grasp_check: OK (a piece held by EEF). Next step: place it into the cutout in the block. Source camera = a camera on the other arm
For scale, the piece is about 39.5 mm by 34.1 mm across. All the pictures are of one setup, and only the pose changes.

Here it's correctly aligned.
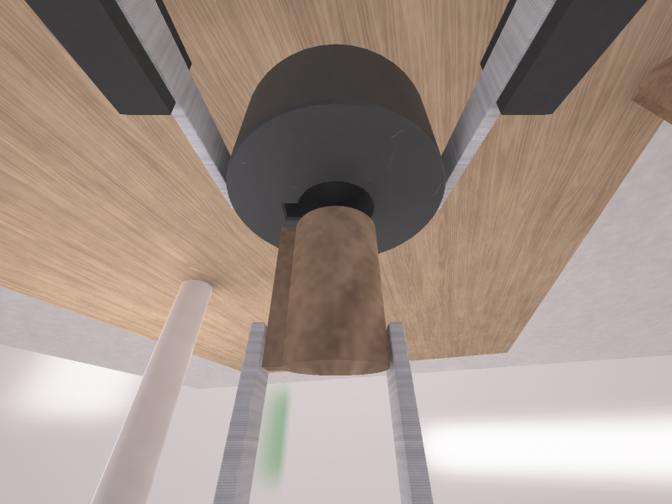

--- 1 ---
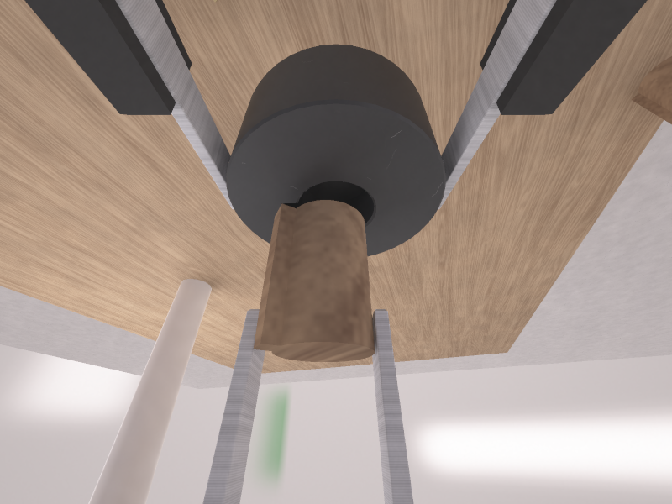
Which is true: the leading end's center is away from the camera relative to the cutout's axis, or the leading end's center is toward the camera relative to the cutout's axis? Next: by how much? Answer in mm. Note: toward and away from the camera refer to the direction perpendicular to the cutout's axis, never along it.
2.0 mm away

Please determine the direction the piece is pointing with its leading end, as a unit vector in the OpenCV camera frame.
[0.00, -0.85, 0.53]

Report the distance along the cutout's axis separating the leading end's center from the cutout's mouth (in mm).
6.9

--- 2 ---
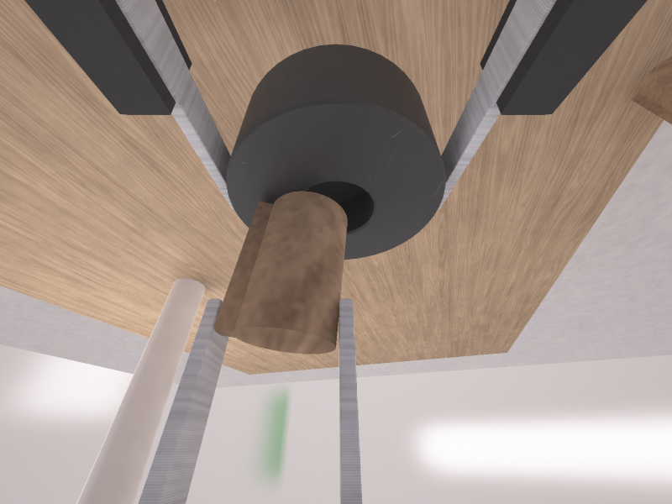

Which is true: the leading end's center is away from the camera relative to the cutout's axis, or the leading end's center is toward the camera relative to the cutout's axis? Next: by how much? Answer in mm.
1.2 mm away

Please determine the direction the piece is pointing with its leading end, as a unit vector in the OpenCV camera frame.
[0.10, -0.84, 0.54]

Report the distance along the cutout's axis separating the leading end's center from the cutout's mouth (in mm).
3.9

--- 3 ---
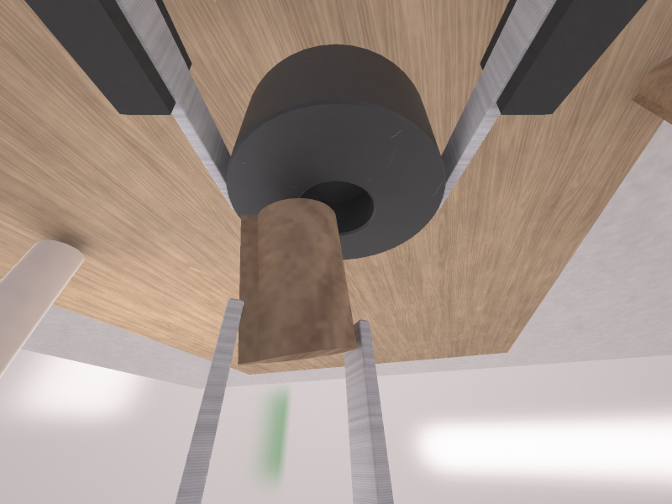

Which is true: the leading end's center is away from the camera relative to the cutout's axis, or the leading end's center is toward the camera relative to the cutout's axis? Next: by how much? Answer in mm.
0.6 mm toward

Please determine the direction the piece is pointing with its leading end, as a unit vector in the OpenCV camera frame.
[-0.14, -0.90, 0.42]

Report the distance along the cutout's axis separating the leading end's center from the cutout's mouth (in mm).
8.0

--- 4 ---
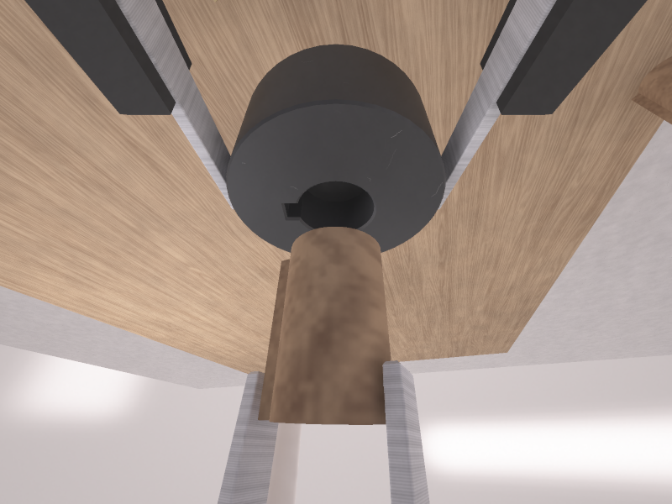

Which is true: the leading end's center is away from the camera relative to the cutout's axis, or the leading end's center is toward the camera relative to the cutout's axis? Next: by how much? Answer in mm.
5.2 mm toward

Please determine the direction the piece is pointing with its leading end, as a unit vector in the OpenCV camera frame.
[0.01, -0.84, 0.53]

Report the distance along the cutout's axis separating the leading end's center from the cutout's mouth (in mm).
25.7

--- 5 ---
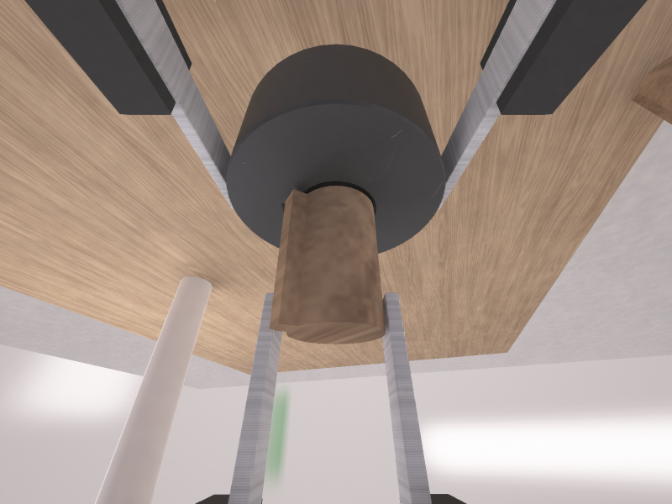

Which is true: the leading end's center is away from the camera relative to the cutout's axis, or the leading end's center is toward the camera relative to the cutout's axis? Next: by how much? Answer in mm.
0.2 mm toward

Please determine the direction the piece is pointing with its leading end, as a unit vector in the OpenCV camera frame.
[0.00, -0.86, 0.50]

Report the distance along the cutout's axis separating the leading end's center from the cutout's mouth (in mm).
0.8

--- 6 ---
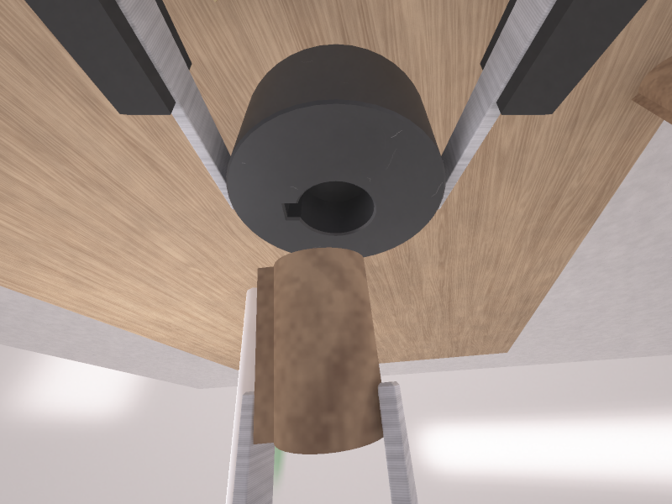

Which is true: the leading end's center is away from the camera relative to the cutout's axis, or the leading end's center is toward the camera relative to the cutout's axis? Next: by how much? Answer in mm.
3.3 mm toward

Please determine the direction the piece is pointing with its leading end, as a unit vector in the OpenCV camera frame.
[-0.09, -0.92, 0.37]

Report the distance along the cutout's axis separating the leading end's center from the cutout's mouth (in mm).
29.8
